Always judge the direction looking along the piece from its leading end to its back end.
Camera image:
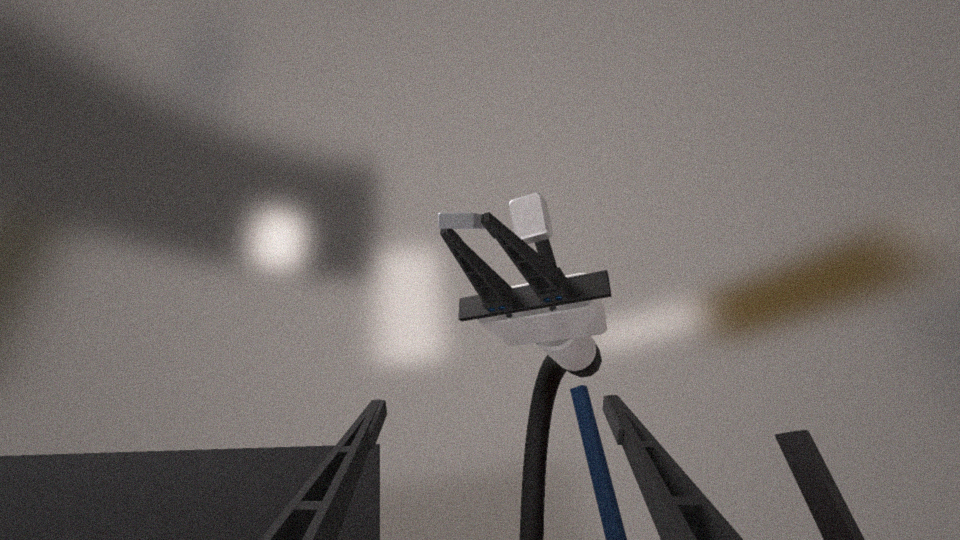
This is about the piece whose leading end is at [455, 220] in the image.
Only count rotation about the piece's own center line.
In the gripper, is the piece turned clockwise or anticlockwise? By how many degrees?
Clockwise, 15 deg
